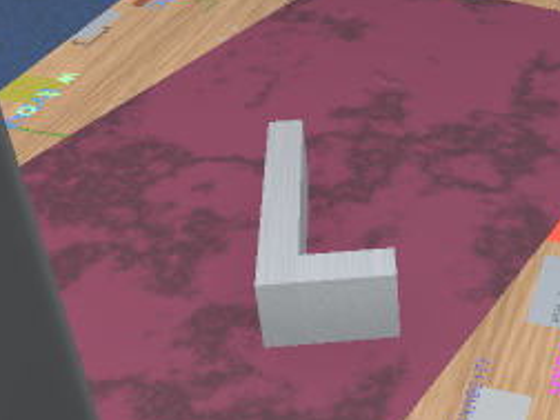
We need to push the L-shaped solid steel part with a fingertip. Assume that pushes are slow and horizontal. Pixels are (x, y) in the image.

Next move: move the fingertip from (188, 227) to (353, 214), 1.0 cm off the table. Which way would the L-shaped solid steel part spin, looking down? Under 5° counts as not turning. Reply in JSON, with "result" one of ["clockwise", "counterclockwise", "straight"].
{"result": "clockwise"}
